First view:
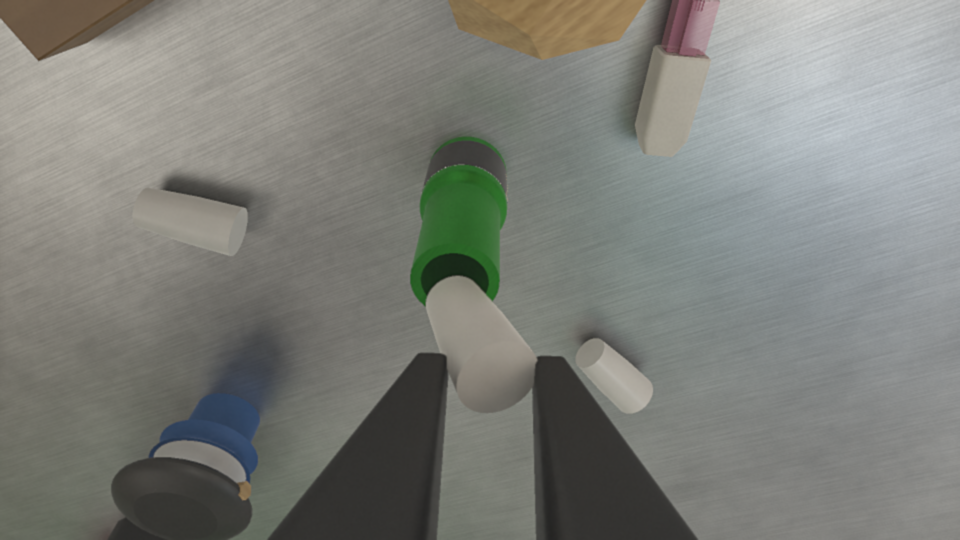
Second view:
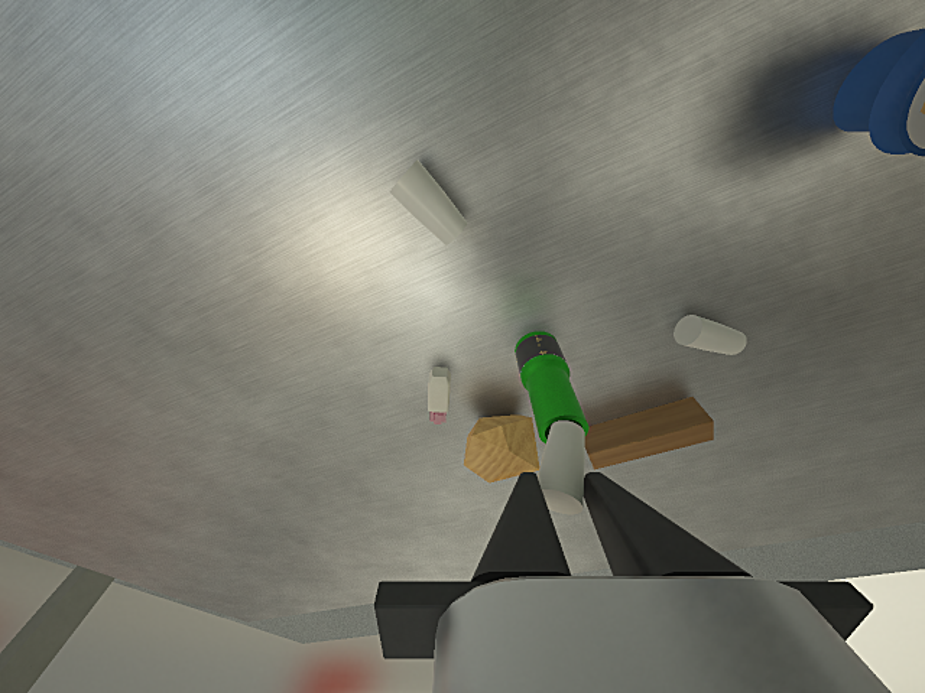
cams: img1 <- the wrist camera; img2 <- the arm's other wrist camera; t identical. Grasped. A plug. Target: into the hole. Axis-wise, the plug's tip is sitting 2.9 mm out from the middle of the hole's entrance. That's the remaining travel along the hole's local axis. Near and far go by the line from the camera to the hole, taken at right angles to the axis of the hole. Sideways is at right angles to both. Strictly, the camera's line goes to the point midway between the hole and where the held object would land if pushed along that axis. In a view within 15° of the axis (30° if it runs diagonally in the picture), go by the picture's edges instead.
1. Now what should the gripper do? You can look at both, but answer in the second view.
Swing the plug's back end 22° right, pivoting on its leading end. Move the plug 1.8 mm left and 3.9 mm away from the camera. Then guide it straight in.
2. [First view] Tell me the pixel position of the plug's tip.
(453, 301)
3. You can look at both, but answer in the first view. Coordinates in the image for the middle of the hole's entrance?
(454, 281)
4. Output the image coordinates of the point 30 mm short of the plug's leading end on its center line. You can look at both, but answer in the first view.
(492, 368)
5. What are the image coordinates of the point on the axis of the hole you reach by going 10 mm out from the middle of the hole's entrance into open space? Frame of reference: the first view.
(451, 305)
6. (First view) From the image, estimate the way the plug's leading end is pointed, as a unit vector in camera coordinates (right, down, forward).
[-0.33, -0.44, 0.84]
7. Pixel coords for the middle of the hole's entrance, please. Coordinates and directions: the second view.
(563, 431)
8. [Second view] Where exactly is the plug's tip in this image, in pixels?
(567, 430)
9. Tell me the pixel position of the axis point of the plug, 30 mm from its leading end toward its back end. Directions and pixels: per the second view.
(558, 493)
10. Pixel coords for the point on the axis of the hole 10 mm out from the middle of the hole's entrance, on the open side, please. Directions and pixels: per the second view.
(569, 449)
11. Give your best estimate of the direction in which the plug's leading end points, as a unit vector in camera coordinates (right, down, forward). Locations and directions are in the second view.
[0.35, -0.64, 0.69]
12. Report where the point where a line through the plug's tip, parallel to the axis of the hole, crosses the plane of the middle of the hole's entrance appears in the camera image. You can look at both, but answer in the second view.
(565, 425)
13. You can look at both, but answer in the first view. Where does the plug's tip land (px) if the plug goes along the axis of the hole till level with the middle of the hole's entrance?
(454, 294)
